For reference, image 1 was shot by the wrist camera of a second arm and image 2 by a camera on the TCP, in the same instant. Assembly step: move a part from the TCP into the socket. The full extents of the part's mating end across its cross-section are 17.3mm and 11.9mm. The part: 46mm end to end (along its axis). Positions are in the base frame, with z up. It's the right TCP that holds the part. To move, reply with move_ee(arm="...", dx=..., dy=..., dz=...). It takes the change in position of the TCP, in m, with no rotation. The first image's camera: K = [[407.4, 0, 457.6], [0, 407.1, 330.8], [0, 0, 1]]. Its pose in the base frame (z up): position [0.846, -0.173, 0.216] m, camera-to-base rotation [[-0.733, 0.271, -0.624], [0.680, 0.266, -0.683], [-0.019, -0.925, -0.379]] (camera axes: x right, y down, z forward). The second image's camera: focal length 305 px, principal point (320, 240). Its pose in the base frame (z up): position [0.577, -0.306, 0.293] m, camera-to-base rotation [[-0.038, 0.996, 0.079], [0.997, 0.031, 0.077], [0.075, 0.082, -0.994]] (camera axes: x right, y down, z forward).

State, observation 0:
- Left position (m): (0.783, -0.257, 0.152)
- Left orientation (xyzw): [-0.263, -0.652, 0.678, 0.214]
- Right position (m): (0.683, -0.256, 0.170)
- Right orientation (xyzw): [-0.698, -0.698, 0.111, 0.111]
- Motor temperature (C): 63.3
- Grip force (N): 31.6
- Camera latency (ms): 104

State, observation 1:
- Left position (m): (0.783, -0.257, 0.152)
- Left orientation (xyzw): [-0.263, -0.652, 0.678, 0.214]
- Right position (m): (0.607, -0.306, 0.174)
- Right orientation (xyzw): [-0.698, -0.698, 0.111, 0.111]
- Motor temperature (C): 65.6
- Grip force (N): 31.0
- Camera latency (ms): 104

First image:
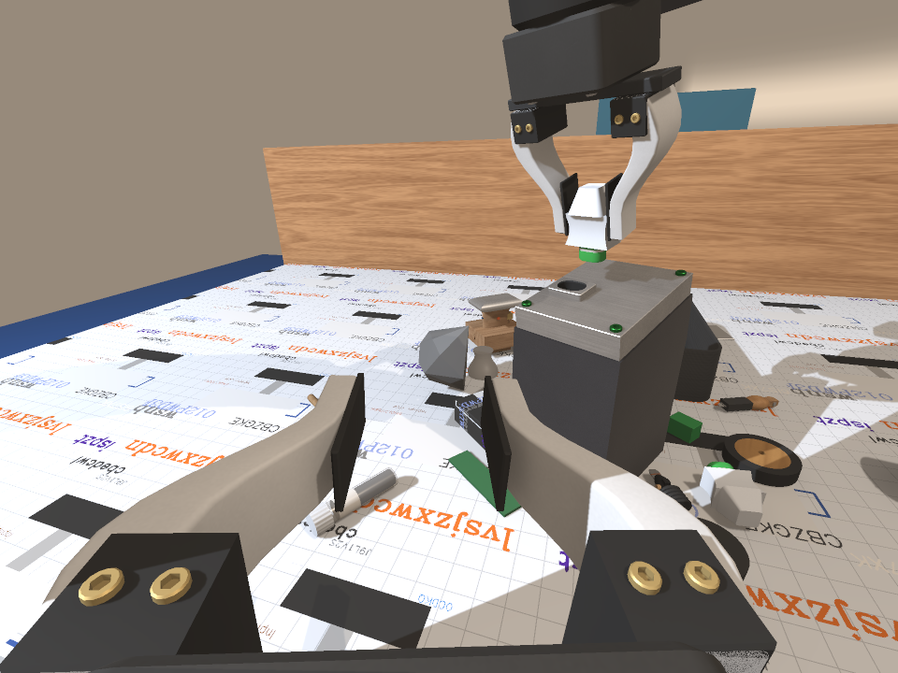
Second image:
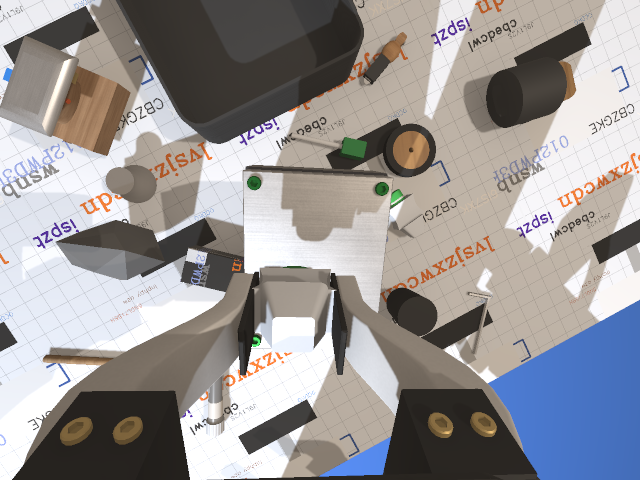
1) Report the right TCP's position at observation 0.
(0.683, -0.256, 0.170)
